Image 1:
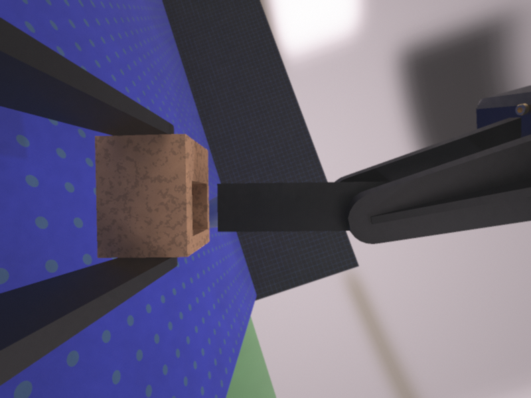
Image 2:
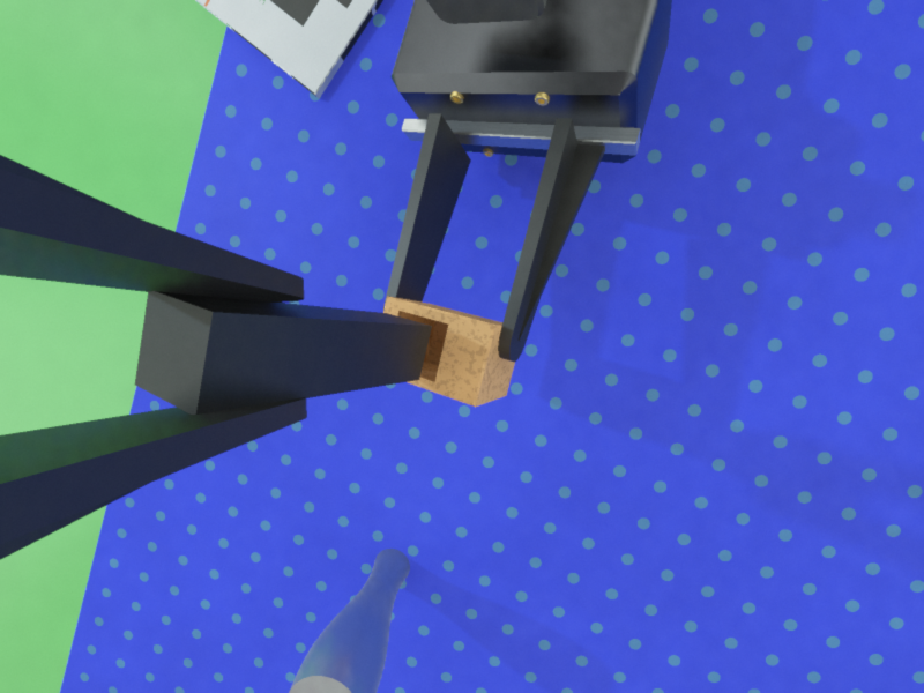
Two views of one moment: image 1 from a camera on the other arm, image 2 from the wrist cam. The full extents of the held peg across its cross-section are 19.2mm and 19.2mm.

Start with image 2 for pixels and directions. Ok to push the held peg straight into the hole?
Yes. It's lined up and straight, so guide it straight in.

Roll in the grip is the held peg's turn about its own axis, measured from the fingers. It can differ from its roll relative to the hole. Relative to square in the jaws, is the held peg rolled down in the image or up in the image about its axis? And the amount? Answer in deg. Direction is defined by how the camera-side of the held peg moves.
Down, 16°

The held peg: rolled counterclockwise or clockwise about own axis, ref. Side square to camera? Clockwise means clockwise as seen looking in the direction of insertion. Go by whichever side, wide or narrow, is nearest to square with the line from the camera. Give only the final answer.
Clockwise
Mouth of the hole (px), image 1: (200, 207)
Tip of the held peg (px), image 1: (222, 206)
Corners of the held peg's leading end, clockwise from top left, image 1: (217, 183), (226, 185), (226, 226), (217, 231)
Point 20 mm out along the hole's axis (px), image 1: (246, 206)
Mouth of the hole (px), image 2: (416, 345)
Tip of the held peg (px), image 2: (402, 345)
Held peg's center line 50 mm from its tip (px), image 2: (291, 348)
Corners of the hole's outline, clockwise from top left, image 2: (398, 310), (448, 324), (434, 382), (386, 365)
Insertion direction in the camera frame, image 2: [0.41, -0.01, 0.91]
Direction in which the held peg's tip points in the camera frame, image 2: [0.42, -0.01, 0.91]
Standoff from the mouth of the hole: 10 mm
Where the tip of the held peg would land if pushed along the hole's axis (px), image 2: (416, 345)
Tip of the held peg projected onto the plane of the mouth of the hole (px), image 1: (200, 207)
